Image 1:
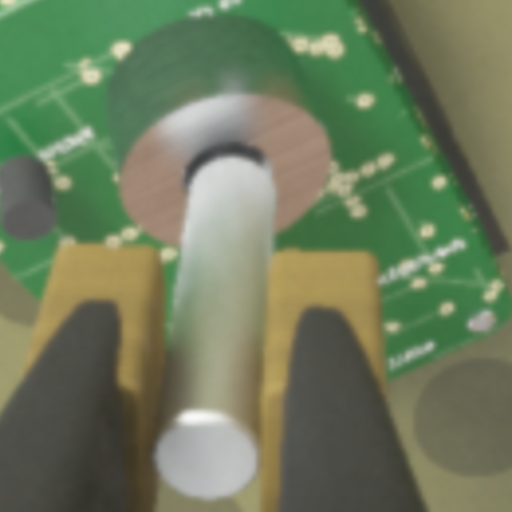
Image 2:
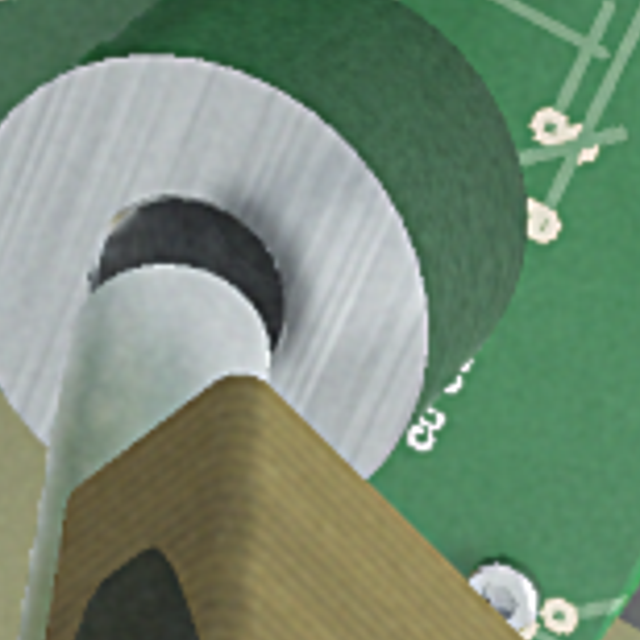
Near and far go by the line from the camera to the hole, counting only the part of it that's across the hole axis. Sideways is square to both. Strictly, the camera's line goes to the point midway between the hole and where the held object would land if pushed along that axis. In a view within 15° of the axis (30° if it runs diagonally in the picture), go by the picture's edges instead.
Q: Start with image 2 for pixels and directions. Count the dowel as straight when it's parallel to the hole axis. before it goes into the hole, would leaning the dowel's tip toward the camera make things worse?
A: no

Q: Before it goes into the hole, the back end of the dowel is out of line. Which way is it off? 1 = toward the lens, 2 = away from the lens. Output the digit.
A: 1

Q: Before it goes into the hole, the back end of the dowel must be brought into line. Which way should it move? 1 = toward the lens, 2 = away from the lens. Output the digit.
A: 2

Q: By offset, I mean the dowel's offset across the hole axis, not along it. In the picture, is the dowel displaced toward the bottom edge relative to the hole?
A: Yes

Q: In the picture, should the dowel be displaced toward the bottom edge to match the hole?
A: No

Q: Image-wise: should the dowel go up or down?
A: Up

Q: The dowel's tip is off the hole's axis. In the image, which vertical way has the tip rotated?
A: Up

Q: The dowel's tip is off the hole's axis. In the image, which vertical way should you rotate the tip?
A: Down

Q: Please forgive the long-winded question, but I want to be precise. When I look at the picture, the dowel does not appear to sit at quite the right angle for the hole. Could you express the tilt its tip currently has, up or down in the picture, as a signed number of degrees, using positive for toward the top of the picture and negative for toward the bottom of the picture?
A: +18°
